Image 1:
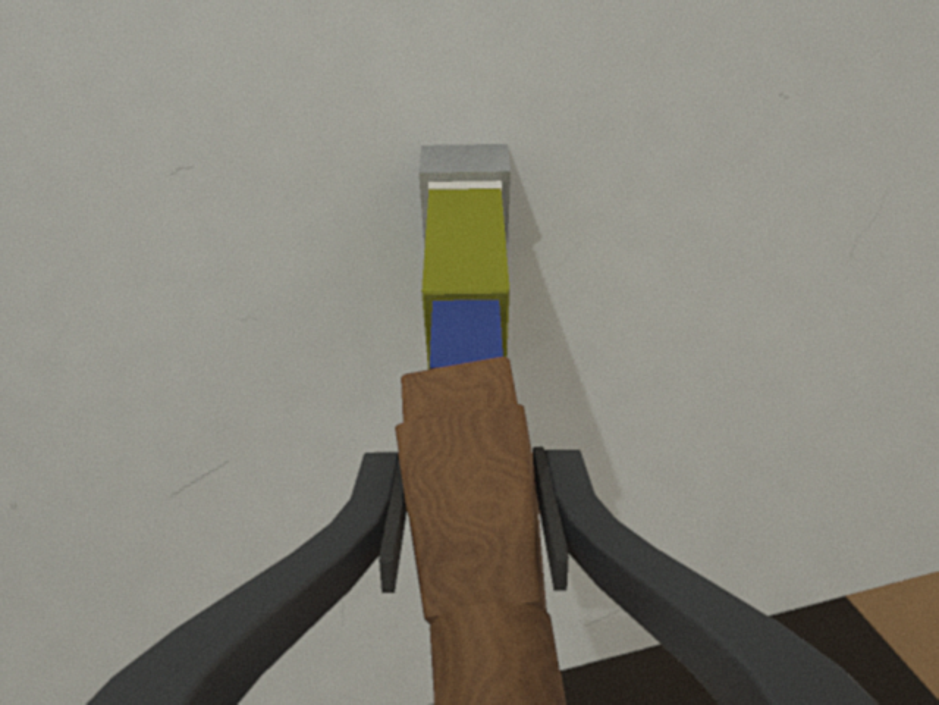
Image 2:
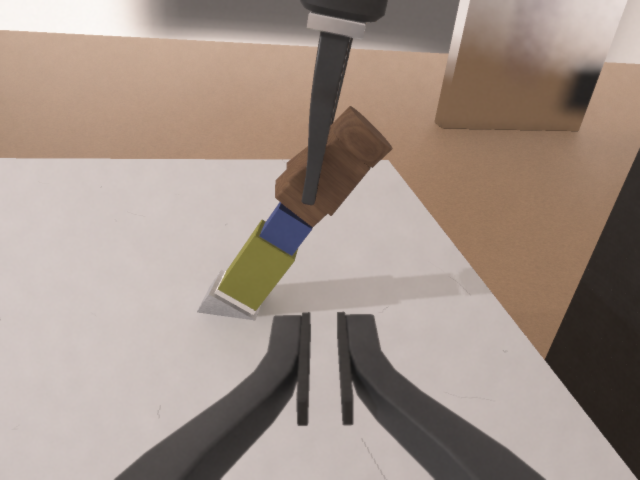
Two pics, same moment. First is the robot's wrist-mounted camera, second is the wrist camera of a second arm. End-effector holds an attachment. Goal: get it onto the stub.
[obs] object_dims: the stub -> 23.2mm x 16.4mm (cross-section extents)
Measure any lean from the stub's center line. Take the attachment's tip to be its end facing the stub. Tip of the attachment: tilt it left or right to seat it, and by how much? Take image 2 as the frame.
Right by 9°
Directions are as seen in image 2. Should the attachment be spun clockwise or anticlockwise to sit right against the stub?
clockwise
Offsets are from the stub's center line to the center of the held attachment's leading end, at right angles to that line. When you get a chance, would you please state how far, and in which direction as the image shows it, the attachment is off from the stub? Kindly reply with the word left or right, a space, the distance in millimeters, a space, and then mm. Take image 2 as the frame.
left 5 mm
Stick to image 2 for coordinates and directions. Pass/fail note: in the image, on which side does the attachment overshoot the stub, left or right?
Left
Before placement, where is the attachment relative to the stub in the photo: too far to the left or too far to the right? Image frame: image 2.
It's too far to the left.
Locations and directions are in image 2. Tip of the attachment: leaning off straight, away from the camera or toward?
Toward
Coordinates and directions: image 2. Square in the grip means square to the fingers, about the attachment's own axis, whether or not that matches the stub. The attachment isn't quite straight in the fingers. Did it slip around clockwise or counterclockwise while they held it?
It slipped around counterclockwise, 8 degrees.
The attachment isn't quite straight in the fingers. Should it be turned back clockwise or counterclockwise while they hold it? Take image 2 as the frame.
It should be turned back clockwise, 8 degrees.
